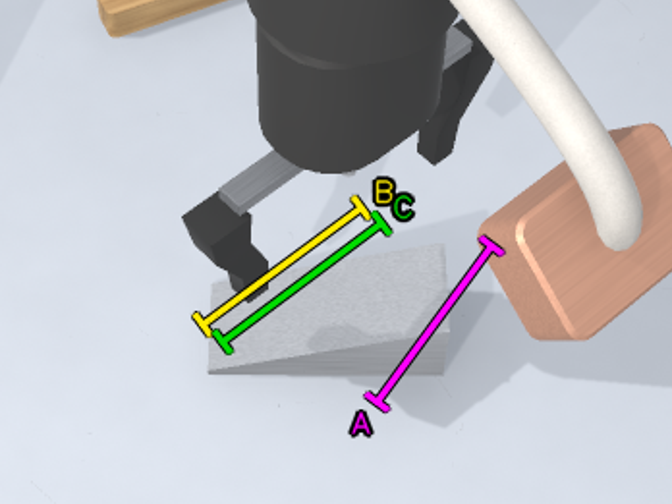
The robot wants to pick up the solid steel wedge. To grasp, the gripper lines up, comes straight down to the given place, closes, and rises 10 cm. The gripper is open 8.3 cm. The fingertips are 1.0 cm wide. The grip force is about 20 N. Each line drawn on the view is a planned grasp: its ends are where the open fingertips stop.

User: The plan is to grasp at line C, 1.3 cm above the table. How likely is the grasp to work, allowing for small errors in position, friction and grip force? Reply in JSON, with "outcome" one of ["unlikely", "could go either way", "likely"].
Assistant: {"outcome": "unlikely"}
